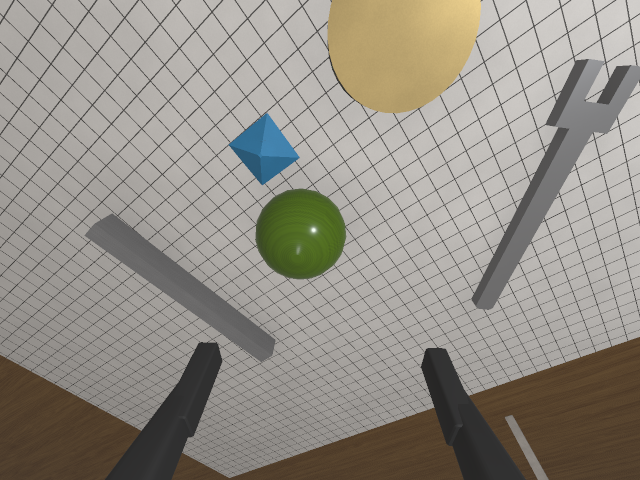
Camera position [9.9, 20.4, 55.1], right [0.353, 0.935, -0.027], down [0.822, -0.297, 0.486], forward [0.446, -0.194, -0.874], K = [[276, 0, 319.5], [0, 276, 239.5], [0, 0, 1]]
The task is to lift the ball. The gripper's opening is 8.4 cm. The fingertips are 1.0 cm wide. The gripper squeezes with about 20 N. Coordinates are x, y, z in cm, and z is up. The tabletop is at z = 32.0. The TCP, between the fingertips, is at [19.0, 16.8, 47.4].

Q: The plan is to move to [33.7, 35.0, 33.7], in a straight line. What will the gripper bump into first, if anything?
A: Nothing

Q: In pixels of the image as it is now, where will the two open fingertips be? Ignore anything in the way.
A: [512, 289] and [601, 291]

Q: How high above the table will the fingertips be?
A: 1.7 cm
